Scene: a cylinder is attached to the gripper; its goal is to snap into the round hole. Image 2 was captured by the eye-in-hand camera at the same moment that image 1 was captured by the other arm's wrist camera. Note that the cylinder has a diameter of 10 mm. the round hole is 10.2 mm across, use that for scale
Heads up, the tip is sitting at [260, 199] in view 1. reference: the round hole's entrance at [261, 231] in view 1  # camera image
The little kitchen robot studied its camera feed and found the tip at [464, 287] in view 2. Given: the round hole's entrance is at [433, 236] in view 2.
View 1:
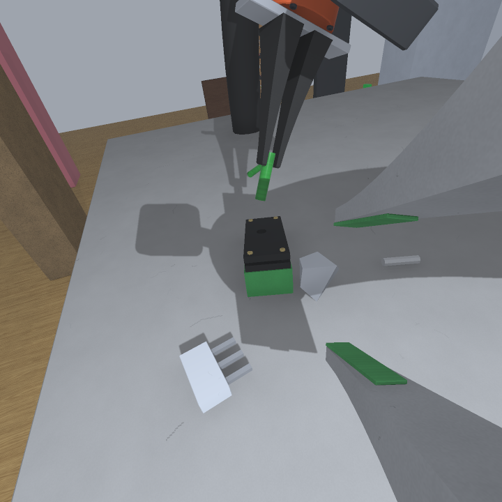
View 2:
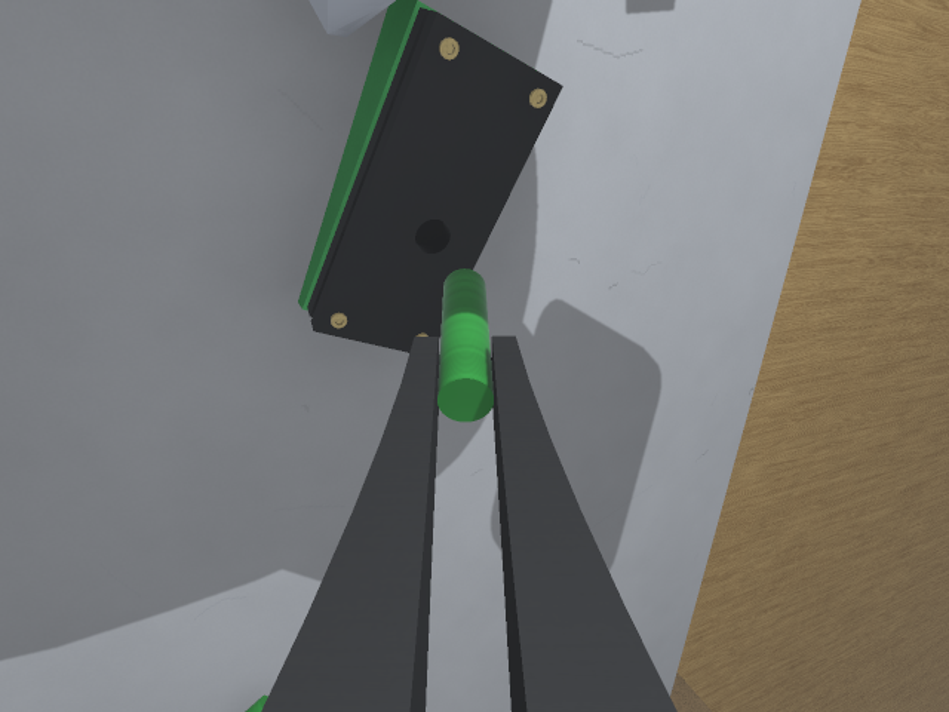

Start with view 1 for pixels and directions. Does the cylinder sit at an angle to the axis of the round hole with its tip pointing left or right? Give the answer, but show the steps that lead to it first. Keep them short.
Tip at [260, 199]
30 mm back along its center line: [267, 166]
If it were straight, that would be at [257, 166]
The difference has a component of 10.2 px right
At about 1.14 px/mm, that's 10.2 / 1.14 = 8.9 mm
Its tail end leans asin(8.9 / 30) = 17° that way, so its tip points left
Answer: left
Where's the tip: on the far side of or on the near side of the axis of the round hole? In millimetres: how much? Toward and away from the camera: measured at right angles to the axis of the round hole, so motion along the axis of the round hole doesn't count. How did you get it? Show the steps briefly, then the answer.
View 1: tip at [260, 199], round hole at [261, 231]
View 2: tip at [464, 287], round hole at [433, 236]
Let g be the gap along the axis, d the offset away from view 1's camera, and s the offset to the right in view 1
s ≈ 1.7 mm
In view 1 it looks 29.0 mm out along the axis: 0.92 g + 0.39 d = 29.0
In view 2 it looks -1.5 mm across the axis (right is positive): -0.86 d - 0.51 s = -1.5
Solving: g = 31.2 mm, d = 0.7 mm
Answer: 0.7 mm to the far side
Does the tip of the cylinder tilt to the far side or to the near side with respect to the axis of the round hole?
near side
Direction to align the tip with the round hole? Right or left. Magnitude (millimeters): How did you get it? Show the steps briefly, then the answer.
Tip at [260, 199], round hole at [261, 231]
Gap along the axis ≈ 31.3 mm
Pushed straight in, it lands at [263, 230]
Its miss has a component of 1.8 px right
Scale that way ≈ 1.03 px/mm
Offset = 1.8 / 1.03 = 1.7 mm
Answer: 1.7 mm left
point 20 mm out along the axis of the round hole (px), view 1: [259, 211]
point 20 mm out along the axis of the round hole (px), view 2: [456, 267]
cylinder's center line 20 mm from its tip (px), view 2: [465, 334]
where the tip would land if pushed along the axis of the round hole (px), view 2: [426, 237]
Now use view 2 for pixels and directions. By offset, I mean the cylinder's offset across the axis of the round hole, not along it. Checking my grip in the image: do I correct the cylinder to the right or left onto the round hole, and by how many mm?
Right, 1.9 mm
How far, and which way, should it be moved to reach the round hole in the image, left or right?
1.9 mm right
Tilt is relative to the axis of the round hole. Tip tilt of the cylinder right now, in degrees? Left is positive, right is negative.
-19°
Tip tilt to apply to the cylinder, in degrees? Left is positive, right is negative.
+19°
